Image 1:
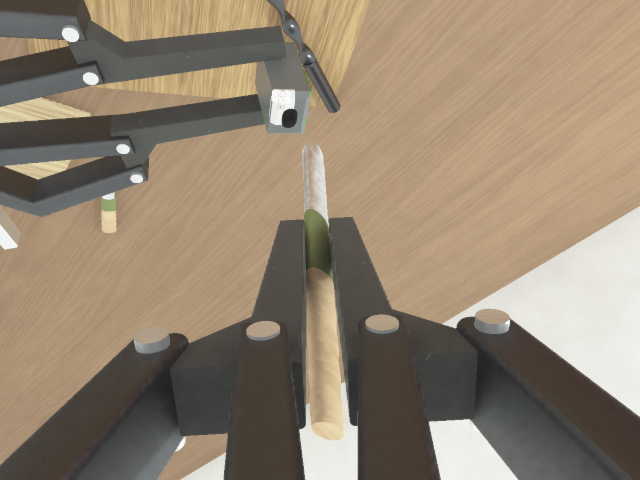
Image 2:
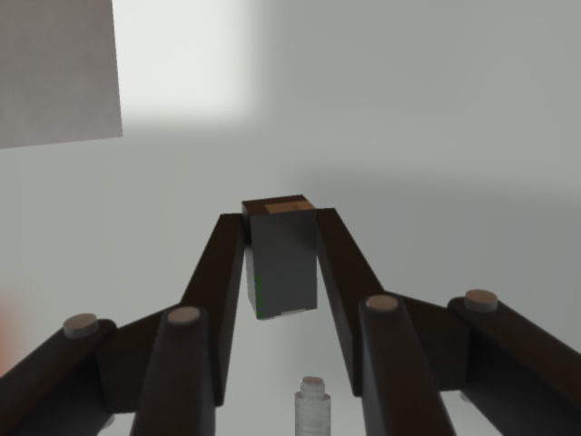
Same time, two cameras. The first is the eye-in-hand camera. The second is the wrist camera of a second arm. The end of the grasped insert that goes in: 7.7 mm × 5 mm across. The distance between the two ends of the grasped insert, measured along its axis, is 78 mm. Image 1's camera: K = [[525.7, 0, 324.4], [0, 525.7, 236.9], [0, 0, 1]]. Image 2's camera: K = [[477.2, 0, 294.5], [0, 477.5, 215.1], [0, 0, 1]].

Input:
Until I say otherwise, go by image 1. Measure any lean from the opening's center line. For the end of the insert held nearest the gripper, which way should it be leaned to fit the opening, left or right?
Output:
right
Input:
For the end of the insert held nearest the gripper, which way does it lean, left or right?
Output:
left
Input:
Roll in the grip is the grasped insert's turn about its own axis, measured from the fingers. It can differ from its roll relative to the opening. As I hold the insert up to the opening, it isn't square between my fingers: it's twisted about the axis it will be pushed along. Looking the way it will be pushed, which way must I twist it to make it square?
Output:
Clockwise
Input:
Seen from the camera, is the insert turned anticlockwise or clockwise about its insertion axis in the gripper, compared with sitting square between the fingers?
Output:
Anticlockwise
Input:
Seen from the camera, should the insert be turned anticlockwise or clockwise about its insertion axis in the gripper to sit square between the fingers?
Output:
Clockwise
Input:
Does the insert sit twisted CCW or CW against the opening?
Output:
It sits twisted 27° CCW.
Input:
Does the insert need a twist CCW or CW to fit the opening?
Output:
It needs a 27° twist CW.
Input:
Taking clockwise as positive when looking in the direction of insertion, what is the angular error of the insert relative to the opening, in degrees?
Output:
-27°
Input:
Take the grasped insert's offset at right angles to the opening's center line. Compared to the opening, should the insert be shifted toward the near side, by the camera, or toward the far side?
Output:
Toward the far side, 8.8 mm.
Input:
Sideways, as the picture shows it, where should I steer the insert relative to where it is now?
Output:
Further left
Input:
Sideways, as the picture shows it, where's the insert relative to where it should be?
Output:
Too far right
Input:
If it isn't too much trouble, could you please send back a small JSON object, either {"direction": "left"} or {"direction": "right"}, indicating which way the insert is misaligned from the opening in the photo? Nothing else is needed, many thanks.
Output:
{"direction": "right"}
